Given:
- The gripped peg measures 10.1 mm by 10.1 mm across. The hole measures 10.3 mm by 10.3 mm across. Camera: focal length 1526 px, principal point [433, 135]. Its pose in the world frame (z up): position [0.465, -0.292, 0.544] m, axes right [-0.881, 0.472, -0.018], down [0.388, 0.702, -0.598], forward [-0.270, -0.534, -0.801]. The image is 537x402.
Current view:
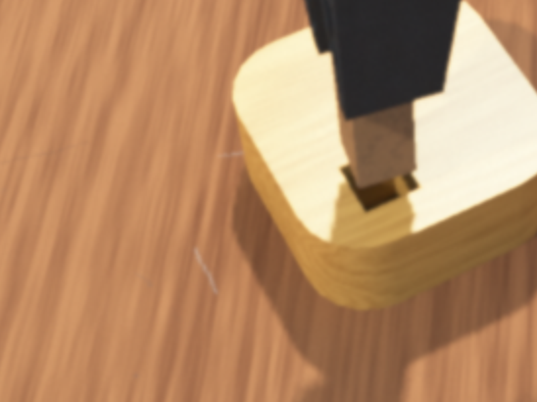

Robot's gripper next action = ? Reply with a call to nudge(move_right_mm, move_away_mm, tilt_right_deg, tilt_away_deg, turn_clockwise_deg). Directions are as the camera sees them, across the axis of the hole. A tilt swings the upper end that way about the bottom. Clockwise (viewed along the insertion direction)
nudge(-0.1, 0.0, 0, 0, -9)
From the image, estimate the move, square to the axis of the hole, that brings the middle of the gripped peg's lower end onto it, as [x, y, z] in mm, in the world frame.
[0.1, 0.0, 0.0]
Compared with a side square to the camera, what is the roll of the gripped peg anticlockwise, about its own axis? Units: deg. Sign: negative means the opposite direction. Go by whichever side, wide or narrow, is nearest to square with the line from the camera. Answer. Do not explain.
14.7
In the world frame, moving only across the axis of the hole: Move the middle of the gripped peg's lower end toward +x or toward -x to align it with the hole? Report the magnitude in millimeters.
+x, 0.1 mm
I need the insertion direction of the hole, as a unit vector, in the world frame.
[0.00, 0.00, -1.00]
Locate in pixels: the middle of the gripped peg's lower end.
[378, 156]
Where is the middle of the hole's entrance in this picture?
[379, 177]
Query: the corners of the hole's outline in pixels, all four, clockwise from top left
[338, 167], [392, 144], [420, 187], [366, 212]
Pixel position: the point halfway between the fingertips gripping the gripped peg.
[377, 66]
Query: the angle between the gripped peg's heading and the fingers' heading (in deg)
0.0°
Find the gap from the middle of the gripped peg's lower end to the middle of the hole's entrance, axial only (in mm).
6.1 mm
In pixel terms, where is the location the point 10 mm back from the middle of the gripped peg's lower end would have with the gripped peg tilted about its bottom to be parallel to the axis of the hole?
[375, 119]
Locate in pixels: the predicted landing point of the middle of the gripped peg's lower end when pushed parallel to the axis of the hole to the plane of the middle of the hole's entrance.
[380, 177]
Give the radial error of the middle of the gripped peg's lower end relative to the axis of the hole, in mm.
0.1 mm
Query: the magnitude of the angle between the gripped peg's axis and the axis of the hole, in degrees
0.0°
